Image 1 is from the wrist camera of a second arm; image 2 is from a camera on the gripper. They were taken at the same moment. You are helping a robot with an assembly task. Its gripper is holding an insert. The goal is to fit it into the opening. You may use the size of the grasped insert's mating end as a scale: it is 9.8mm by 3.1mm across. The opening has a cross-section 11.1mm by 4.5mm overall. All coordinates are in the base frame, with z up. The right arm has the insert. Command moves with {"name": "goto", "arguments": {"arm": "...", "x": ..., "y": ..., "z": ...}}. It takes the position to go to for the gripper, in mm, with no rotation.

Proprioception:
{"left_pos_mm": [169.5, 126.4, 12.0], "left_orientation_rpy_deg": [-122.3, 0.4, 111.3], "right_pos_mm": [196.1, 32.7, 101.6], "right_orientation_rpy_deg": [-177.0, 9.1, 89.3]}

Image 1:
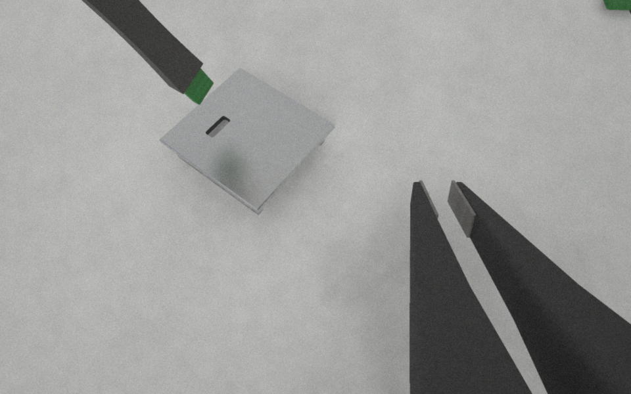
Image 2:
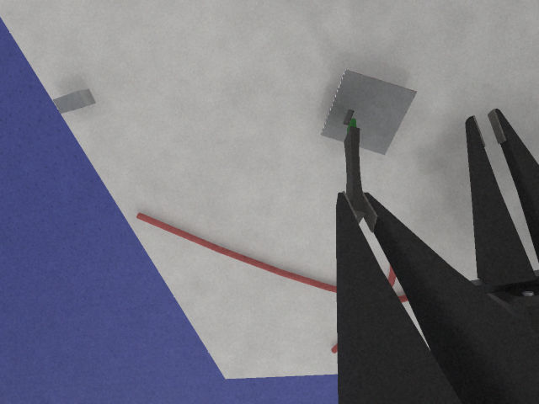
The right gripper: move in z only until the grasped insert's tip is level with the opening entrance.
{"name": "goto", "arguments": {"arm": "right", "x": 196.1, "y": 32.7, "z": 80.6}}
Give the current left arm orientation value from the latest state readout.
[-122.3, 0.4, 111.3]
